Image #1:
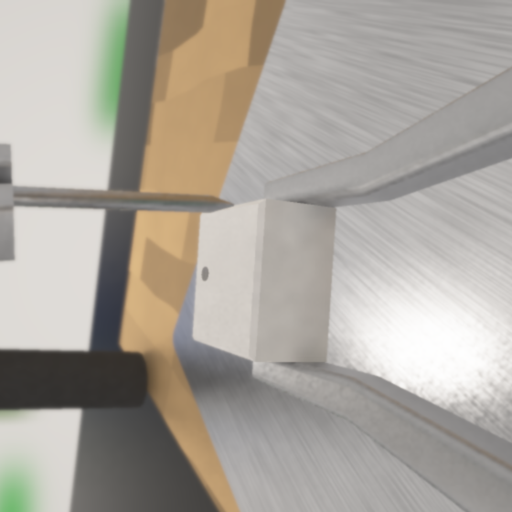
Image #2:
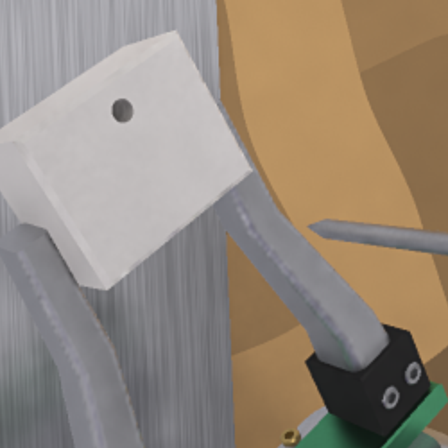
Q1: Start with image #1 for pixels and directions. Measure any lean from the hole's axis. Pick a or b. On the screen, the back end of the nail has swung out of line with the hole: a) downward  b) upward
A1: a
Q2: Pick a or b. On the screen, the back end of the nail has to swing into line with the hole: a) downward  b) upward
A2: b
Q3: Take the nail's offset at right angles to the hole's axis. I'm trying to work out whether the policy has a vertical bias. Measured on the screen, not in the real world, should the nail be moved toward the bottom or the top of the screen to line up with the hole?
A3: Bottom
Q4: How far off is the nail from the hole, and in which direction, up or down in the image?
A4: 14.9 mm up
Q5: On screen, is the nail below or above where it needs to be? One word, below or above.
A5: above
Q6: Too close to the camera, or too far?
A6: Too close.
